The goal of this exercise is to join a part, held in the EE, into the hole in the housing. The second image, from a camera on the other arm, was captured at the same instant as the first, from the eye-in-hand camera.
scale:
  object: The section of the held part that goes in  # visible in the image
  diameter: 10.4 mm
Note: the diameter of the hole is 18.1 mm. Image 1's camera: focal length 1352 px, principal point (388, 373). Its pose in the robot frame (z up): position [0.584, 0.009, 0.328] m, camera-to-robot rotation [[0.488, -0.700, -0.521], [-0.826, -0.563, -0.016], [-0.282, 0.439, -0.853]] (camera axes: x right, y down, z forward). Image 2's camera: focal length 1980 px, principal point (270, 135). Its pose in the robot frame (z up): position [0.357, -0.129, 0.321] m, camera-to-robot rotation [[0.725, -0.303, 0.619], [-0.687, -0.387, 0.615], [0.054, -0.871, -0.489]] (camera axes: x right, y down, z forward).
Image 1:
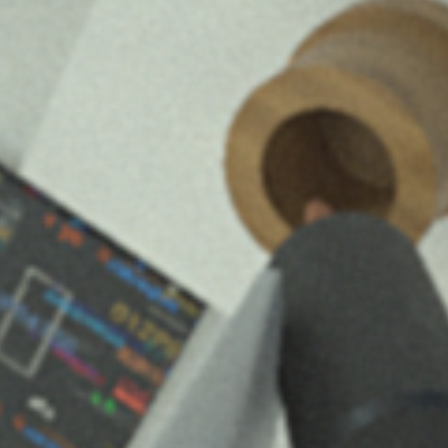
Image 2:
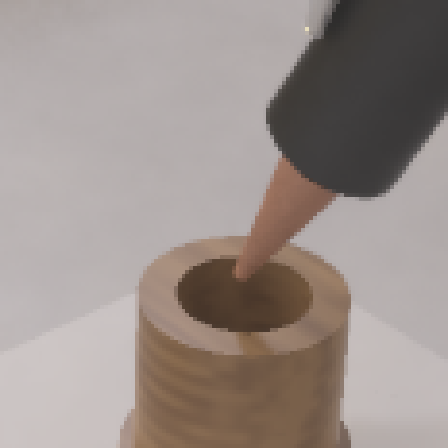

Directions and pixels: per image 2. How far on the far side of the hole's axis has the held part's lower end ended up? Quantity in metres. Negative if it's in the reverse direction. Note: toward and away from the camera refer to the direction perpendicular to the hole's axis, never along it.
-0.002
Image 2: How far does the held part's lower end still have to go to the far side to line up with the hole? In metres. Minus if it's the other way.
0.002
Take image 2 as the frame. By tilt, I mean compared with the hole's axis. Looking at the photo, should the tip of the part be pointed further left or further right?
It should be pointed further right.
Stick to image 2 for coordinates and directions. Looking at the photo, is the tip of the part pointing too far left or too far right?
It's pointing too far left.
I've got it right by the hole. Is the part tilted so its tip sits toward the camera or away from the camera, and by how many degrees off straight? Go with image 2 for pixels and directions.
Tip away from the camera, 9°
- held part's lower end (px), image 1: (316, 208)
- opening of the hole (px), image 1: (327, 178)
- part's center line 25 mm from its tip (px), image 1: (345, 293)
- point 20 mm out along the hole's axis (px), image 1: (270, 234)
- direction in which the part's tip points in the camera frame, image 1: [-0.17, -0.47, 0.87]
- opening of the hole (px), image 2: (244, 293)
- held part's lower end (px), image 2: (240, 275)
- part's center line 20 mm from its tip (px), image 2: (313, 169)
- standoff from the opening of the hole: 0.004 m
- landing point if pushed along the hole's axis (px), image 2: (238, 303)
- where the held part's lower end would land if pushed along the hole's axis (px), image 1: (327, 196)
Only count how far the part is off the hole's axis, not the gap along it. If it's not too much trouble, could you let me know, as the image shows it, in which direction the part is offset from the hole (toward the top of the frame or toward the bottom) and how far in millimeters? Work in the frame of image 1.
Toward the bottom of the frame, 2 mm
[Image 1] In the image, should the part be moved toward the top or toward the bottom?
Top
